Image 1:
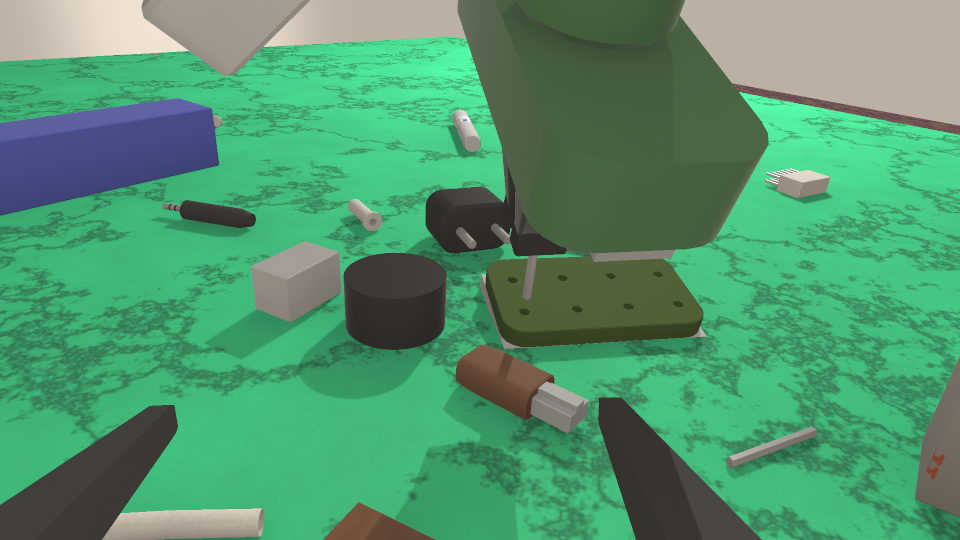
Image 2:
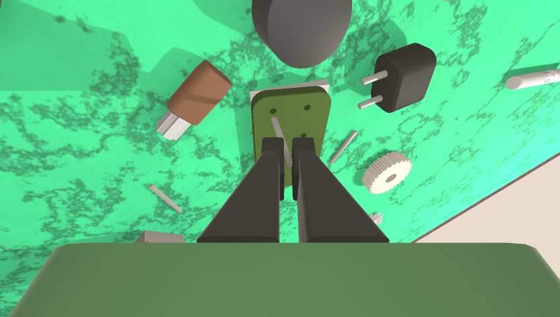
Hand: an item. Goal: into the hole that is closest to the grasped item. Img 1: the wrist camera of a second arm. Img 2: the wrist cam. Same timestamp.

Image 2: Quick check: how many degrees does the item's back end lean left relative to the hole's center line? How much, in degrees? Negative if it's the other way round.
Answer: 0.0
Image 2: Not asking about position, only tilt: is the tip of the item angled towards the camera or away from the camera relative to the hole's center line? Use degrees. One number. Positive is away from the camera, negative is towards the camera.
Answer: 0.0
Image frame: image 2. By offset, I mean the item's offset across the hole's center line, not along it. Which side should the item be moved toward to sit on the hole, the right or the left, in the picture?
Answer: right
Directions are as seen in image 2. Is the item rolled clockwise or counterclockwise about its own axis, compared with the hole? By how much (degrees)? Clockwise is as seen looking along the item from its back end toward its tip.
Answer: Can't tell exactly from this view: somewhere between 24.0 degrees clockwise and 9.0 degrees counterclockwise. I'd look again from closer, or from another side.
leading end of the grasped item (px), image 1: (526, 297)
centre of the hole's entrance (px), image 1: (524, 311)
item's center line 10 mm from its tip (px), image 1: (529, 276)
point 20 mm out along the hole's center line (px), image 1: (530, 271)
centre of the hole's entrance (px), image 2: (273, 111)
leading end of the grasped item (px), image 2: (273, 118)
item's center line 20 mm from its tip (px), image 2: (281, 140)
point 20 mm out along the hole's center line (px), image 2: (280, 131)
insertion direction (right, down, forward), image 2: [-0.22, -0.69, 0.69]
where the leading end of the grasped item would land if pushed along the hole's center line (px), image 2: (271, 111)
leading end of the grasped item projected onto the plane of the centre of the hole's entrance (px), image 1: (524, 313)
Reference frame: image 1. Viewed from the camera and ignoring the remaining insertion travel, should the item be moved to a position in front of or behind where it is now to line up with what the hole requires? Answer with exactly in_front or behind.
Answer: behind
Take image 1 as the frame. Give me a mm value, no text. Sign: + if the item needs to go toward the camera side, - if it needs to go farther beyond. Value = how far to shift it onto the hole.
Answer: -1.2
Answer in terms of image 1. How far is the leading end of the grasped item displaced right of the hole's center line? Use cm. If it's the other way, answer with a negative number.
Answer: +0.01
